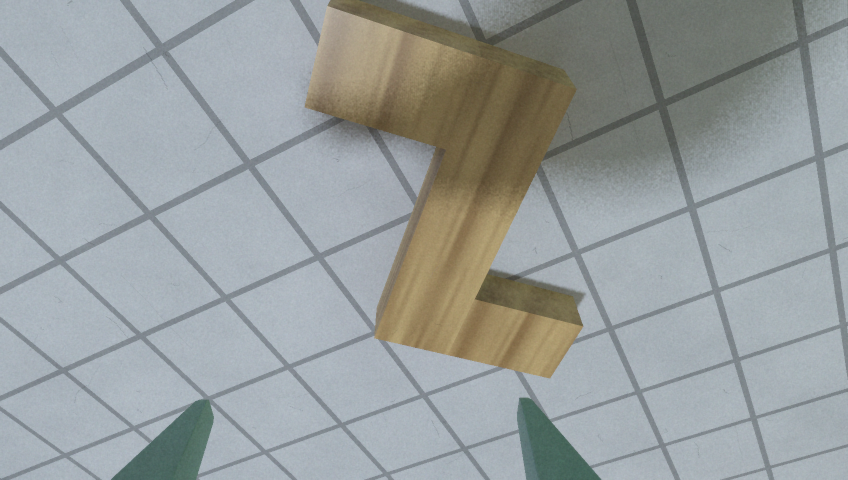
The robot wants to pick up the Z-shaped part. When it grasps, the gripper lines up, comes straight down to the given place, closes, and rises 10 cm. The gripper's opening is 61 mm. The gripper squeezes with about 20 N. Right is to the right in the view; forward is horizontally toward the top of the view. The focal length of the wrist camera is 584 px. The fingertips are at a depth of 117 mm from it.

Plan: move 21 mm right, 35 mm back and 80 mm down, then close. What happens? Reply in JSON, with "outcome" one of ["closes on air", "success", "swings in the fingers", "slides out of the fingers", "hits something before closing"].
{"outcome": "closes on air"}
